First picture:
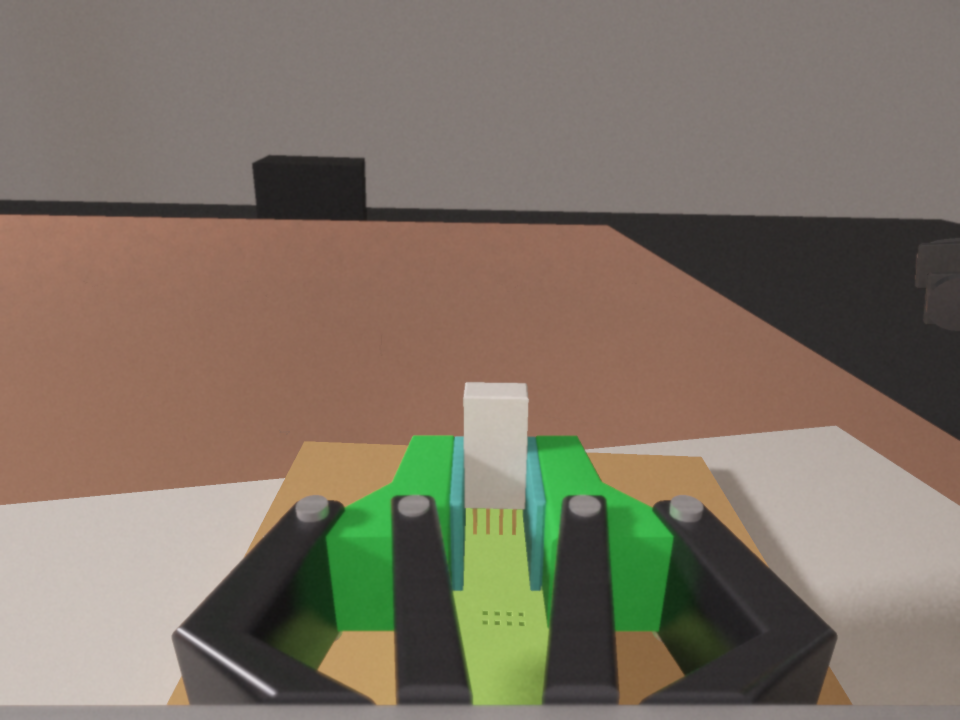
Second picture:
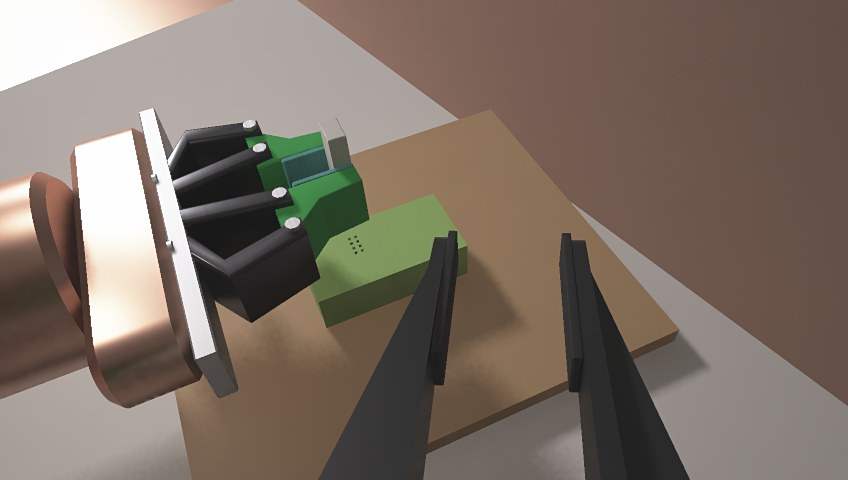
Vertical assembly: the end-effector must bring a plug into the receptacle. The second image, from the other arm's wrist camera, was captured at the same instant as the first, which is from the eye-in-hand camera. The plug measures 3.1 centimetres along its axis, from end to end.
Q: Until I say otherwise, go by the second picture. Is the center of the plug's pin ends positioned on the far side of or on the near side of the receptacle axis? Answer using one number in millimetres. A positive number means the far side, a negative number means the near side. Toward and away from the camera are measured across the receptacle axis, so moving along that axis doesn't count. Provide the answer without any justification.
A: +3.2
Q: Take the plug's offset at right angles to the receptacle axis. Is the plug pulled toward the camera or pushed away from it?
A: pushed
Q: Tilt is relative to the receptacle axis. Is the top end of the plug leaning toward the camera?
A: No
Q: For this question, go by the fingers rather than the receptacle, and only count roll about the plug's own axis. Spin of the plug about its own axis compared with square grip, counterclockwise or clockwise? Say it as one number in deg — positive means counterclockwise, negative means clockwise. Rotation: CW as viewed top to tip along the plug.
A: -2.0
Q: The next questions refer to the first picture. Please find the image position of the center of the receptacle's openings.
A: (503, 617)
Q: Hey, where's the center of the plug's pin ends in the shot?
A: (494, 529)
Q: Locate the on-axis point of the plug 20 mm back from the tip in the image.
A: (495, 441)
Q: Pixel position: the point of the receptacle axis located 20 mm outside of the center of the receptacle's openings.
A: (509, 541)
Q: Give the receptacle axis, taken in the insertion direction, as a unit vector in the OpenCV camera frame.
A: [-0.04, 0.92, 0.39]
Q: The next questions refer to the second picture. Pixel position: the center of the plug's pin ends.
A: (346, 197)
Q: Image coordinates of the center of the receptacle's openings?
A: (356, 244)
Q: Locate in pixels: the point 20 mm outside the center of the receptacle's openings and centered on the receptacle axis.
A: (348, 208)
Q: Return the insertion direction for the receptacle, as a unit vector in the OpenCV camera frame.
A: [0.05, 0.65, 0.76]
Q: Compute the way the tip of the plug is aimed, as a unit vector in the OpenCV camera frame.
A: [0.07, 0.68, 0.73]
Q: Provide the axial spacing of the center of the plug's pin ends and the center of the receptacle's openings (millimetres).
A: 22.2
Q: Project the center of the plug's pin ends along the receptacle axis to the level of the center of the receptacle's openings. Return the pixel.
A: (355, 238)
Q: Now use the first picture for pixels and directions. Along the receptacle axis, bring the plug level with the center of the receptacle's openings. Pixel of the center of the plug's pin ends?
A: (489, 614)
